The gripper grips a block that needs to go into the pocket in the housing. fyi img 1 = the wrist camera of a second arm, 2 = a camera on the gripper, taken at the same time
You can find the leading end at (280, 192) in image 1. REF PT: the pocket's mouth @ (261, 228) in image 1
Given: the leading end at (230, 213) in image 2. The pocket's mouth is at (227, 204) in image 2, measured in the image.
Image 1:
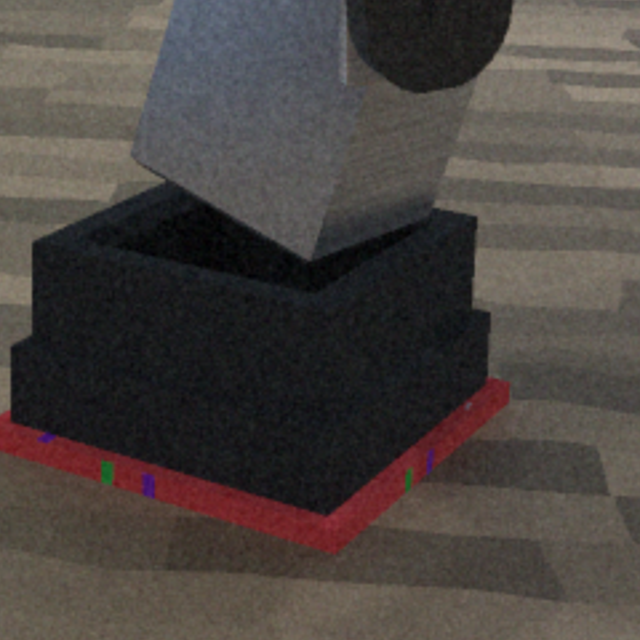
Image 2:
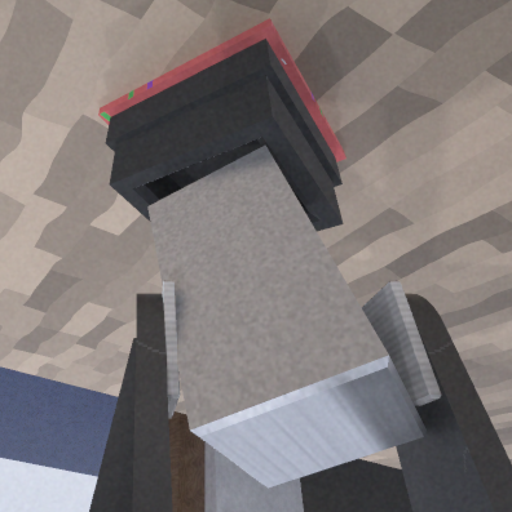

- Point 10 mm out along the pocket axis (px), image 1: (263, 155)
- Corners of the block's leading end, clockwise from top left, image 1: (137, 163), (258, 132), (418, 220), (305, 262)
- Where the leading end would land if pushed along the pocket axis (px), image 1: (279, 226)

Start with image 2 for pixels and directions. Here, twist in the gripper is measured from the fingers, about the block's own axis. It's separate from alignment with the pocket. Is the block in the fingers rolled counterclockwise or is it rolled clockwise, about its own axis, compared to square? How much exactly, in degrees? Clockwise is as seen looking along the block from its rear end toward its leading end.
Counterclockwise, 31 degrees
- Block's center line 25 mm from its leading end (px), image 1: (335, 19)

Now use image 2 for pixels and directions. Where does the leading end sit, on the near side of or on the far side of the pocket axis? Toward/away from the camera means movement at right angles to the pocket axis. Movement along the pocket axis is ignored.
Near side

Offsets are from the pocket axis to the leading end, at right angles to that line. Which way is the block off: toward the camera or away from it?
Toward the camera, 2 mm.
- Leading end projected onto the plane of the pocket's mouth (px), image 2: (229, 198)
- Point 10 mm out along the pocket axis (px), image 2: (229, 238)
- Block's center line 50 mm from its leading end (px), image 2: (316, 430)

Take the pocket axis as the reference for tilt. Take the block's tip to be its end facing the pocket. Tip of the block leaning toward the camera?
No

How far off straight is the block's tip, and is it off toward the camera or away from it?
9°, away from the camera
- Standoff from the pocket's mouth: 5 mm

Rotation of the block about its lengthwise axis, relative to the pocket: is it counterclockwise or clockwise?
Clockwise

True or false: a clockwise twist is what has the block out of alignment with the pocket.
True
